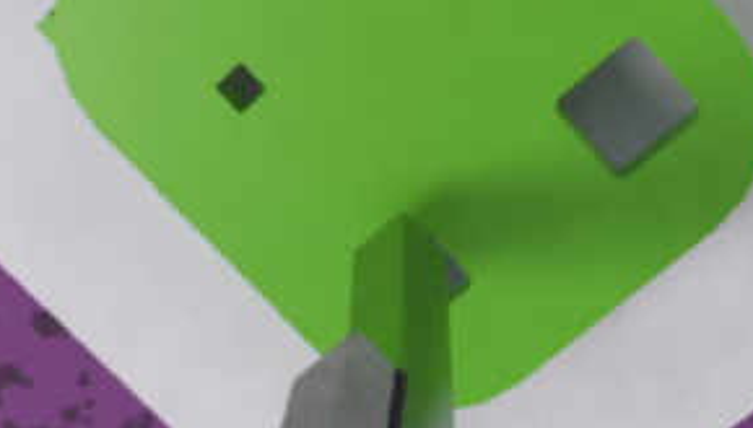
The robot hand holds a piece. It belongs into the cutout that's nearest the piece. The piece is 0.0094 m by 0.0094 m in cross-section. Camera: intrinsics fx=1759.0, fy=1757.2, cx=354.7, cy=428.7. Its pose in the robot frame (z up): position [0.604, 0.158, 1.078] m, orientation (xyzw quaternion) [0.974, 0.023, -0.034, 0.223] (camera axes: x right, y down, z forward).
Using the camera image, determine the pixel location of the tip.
(399, 254)

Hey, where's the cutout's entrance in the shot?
(423, 280)

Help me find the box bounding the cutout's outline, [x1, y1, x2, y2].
[370, 230, 475, 328]

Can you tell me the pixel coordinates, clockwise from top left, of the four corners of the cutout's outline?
(370, 276), (425, 230), (475, 283), (420, 328)

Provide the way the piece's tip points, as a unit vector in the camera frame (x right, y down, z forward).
[0.02, -0.48, 0.87]

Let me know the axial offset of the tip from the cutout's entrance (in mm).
8.3 mm

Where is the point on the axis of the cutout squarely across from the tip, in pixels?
(420, 300)

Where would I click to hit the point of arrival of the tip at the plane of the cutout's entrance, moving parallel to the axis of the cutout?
(402, 234)

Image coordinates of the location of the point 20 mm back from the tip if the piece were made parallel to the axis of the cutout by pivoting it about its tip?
(391, 308)

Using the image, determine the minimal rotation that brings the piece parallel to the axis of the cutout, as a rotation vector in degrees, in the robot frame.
[-3, -3, 0]

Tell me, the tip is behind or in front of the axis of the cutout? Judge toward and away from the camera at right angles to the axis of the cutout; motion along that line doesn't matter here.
in front

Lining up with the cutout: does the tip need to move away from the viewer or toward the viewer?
away

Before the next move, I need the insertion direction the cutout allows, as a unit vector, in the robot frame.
[0.00, 0.00, -1.00]

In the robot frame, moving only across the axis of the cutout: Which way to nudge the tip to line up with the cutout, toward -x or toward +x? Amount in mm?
+x, 3.2 mm

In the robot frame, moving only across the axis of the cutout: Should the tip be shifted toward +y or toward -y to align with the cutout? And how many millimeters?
-y, 6.7 mm

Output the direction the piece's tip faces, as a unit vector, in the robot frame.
[-0.05, 0.06, -1.00]

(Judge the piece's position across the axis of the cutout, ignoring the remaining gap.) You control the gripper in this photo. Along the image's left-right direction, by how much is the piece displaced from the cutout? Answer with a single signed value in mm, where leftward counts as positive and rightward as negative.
+3.7 mm

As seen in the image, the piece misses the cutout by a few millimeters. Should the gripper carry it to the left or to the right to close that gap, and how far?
To the right, 3.7 mm

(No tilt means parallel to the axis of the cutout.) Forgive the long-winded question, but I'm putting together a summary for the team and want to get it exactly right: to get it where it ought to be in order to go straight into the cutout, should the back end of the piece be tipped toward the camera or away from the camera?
Toward
